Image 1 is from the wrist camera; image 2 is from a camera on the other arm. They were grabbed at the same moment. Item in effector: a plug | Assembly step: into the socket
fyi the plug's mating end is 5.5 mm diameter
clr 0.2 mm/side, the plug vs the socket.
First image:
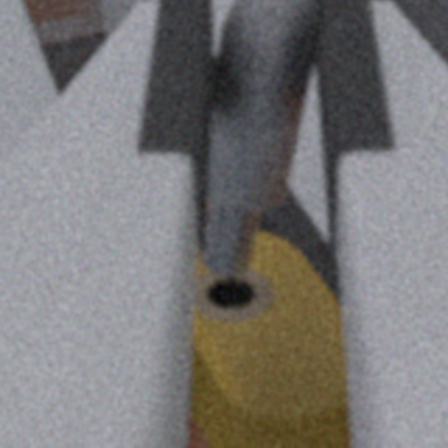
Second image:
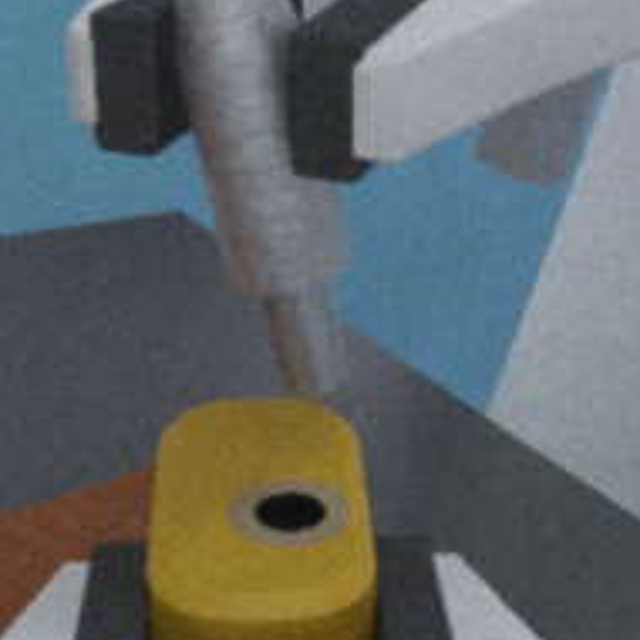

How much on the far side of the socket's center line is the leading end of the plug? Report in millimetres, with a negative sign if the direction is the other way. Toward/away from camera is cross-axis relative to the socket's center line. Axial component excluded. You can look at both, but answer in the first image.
-5
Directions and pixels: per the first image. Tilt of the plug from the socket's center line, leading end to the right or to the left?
Left
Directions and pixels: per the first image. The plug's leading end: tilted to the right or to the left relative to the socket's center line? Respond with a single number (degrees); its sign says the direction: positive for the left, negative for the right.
+10.6
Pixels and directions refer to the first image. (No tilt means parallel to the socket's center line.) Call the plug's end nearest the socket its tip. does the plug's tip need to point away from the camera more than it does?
yes
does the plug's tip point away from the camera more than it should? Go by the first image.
no
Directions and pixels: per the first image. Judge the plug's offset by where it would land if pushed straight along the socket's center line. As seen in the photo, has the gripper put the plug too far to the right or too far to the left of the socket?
It has put it too far to the left.
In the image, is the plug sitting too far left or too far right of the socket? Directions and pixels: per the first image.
Left
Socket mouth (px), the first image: (230, 293)
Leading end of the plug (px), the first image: (224, 266)
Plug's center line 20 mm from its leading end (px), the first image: (254, 113)
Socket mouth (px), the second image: (290, 512)
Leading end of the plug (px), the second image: (318, 387)
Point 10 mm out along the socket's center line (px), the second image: (288, 405)
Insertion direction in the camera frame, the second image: [0.02, 0.94, 0.35]
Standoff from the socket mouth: 9 mm
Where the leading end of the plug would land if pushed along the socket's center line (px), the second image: (318, 480)
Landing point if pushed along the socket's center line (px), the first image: (226, 324)
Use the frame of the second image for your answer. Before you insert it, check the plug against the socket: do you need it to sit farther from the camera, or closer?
Closer
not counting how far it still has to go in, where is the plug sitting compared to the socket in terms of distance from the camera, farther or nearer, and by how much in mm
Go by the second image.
farther, 5 mm
